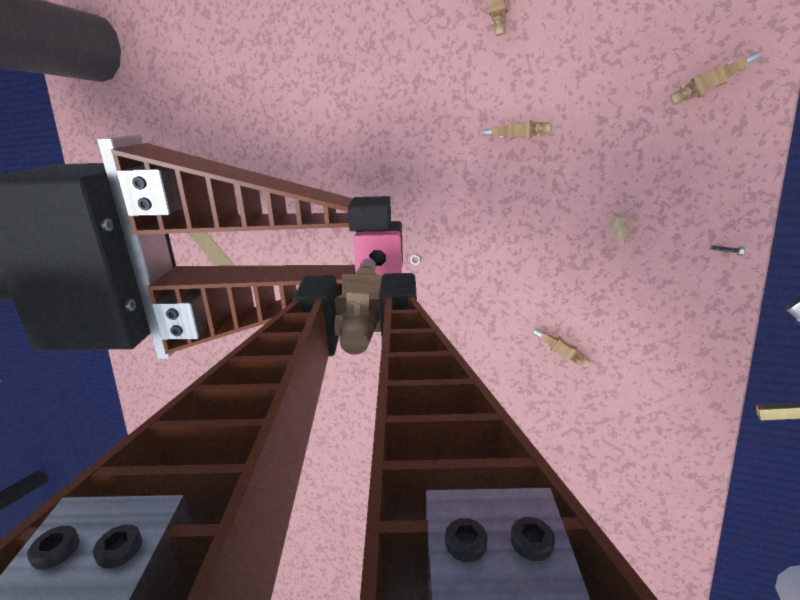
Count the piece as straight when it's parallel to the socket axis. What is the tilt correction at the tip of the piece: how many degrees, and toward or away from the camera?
2° away from the camera

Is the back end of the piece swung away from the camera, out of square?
Yes

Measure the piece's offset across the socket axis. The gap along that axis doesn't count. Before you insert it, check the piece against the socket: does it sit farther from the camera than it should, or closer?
Farther

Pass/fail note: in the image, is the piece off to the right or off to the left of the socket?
Off to the left

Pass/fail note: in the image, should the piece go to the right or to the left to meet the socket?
To the right

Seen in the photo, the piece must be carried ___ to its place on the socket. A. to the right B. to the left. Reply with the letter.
A

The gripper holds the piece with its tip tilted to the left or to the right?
The tip is tilted to the left.

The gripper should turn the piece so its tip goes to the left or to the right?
So the tip goes to the right.
